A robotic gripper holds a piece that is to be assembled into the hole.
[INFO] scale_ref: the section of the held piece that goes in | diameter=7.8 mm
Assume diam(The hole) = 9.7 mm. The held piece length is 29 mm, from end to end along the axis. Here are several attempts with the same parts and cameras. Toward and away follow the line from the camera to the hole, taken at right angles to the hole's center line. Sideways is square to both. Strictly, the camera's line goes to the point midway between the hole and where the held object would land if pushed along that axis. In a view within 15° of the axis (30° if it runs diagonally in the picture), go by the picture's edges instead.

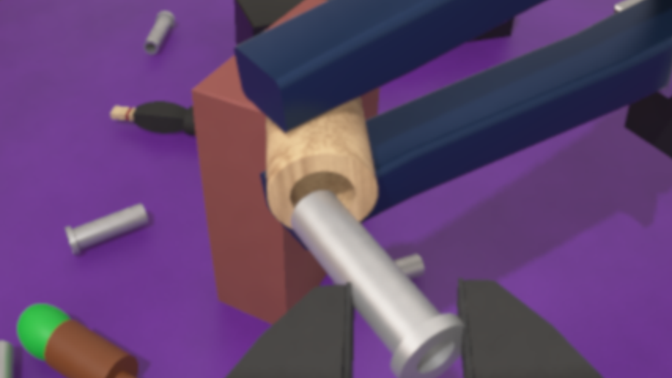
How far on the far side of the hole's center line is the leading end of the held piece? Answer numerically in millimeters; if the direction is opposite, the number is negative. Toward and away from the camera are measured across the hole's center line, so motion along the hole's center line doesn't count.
-0.1
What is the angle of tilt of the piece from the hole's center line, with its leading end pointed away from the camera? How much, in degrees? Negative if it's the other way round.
0

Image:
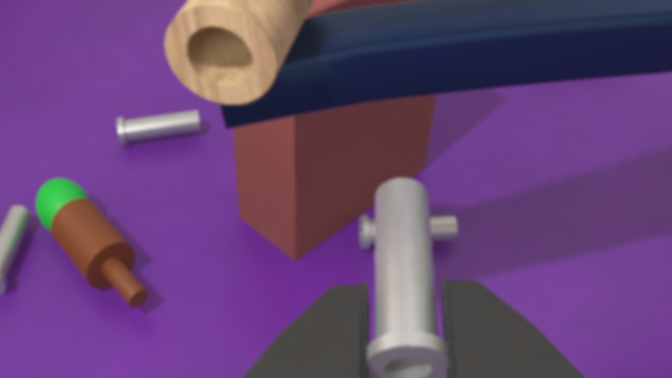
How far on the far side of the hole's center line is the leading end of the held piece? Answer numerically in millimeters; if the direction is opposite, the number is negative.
10.9
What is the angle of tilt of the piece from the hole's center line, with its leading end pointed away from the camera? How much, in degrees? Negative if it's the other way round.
4

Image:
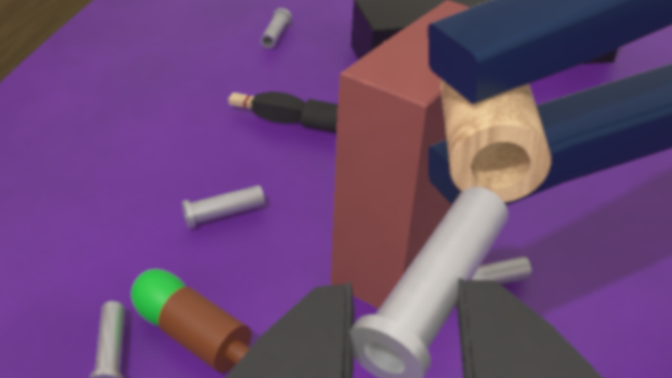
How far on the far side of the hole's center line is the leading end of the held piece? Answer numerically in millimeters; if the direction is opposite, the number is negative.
-3.2

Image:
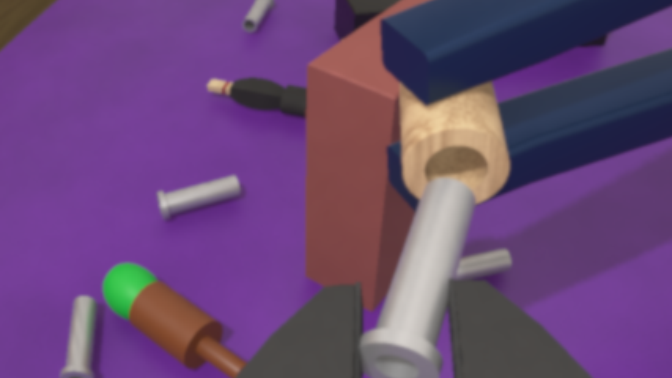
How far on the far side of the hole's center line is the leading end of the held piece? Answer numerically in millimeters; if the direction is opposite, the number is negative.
-0.3

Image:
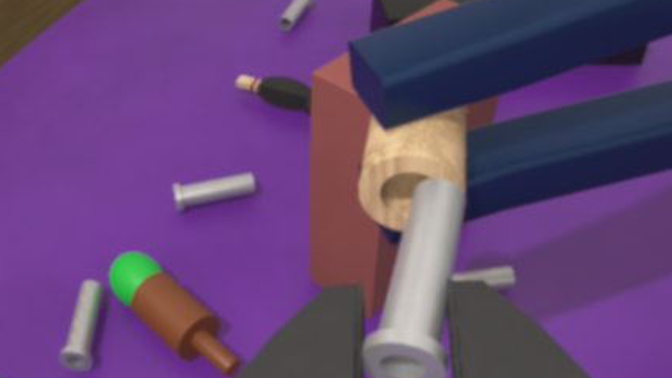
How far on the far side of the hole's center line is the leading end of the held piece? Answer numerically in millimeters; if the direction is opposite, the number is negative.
-3.1
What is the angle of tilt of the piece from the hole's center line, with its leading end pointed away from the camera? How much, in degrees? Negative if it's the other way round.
0

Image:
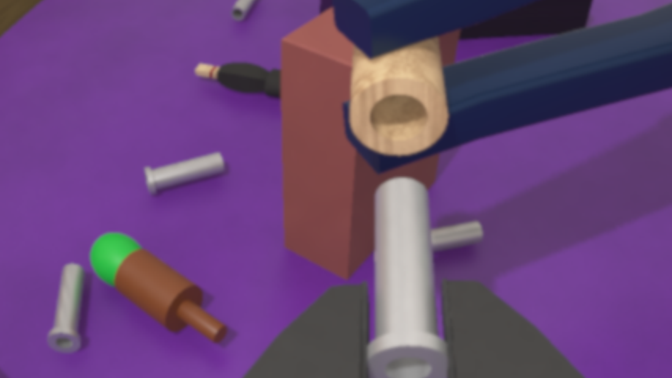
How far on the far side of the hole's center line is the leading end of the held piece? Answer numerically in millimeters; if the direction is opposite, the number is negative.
0.0
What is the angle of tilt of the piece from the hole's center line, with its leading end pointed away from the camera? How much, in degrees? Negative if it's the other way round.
0

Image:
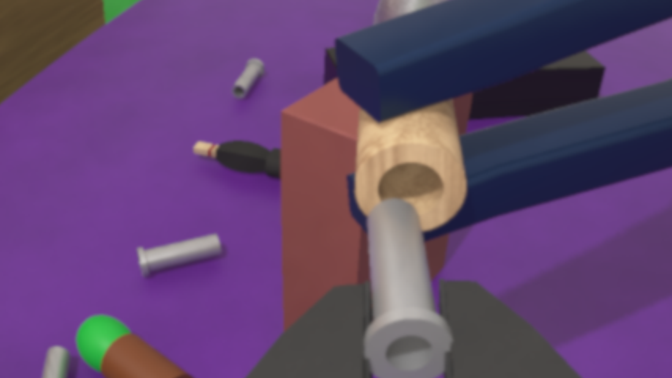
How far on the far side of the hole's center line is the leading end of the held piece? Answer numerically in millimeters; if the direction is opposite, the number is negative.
5.3
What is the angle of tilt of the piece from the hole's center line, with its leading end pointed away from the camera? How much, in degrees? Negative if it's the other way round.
7

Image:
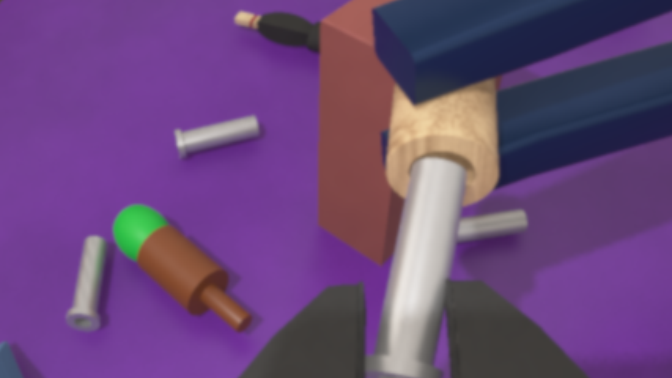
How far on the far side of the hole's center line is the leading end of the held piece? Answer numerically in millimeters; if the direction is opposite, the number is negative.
-3.4
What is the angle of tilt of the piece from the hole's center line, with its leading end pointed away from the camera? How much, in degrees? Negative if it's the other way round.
-15
